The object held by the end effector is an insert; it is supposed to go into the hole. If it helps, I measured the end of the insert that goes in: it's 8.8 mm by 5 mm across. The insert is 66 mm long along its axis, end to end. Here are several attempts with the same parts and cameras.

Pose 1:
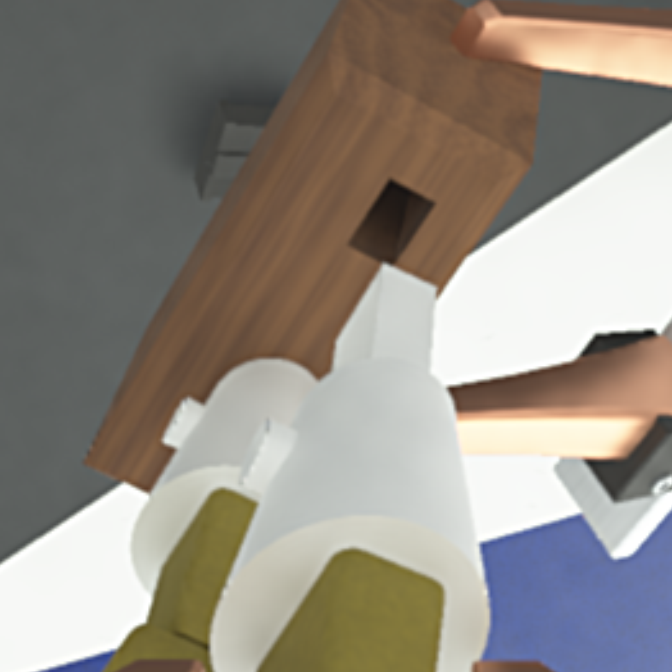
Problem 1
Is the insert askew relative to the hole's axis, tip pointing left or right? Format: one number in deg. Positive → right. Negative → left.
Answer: -4
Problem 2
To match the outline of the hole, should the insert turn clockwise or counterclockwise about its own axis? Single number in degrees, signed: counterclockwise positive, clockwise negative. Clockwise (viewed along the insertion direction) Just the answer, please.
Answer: -1
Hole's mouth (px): [390, 224]
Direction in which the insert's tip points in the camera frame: [-0.01, -0.47, 0.88]

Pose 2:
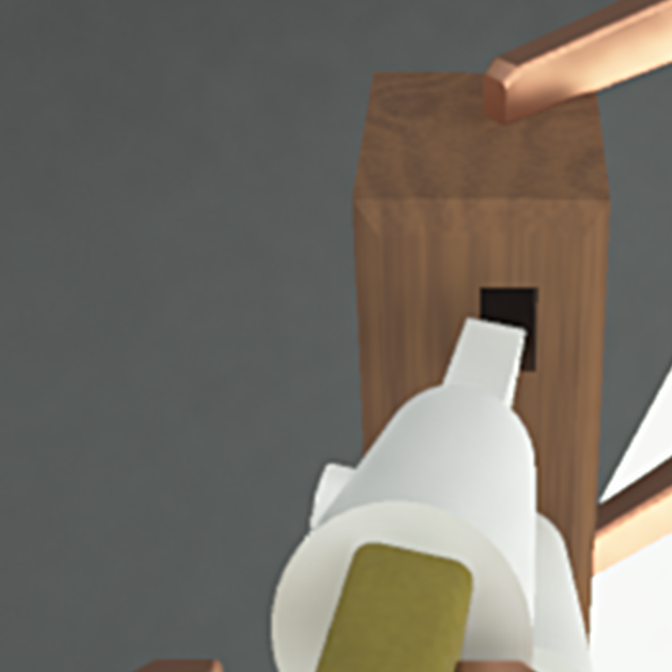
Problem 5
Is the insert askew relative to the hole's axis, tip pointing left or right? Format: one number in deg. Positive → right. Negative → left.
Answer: 8
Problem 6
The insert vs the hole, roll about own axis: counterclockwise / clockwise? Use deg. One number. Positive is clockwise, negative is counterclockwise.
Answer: 8
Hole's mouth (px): [508, 329]
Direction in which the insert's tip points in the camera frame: [0.14, -0.34, 0.93]
